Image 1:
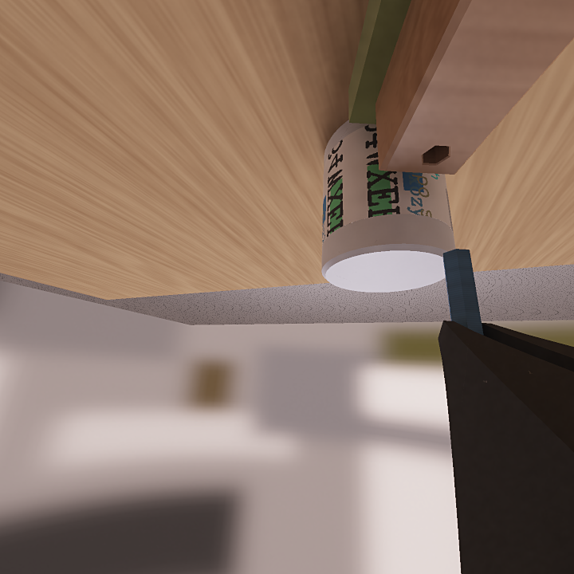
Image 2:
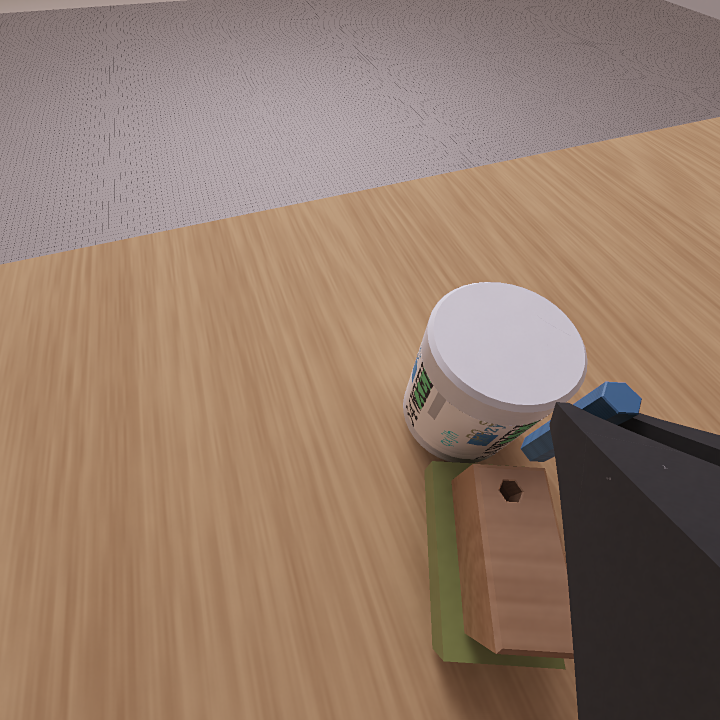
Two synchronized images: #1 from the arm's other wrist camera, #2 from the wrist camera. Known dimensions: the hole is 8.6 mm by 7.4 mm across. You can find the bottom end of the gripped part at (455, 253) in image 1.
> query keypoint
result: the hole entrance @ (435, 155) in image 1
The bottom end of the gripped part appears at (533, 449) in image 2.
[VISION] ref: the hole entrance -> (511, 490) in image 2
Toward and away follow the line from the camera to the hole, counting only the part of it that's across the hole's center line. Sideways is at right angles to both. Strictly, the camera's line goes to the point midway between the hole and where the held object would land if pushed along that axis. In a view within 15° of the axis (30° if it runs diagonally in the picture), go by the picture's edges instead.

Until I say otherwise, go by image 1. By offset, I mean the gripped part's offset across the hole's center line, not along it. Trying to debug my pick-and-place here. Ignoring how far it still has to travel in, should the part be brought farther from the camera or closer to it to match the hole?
Closer

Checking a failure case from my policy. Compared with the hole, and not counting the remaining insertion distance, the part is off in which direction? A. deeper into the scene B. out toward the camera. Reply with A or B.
A

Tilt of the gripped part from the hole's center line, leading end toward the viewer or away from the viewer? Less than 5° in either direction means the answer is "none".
none
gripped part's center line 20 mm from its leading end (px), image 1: (464, 316)
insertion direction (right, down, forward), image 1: [0.06, -0.95, 0.30]
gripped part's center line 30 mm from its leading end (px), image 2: (599, 410)
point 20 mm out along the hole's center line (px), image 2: (537, 479)
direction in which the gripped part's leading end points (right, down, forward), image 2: [-0.02, 0.52, 0.86]
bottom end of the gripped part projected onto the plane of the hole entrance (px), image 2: (493, 474)
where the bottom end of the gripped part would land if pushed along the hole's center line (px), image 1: (443, 169)
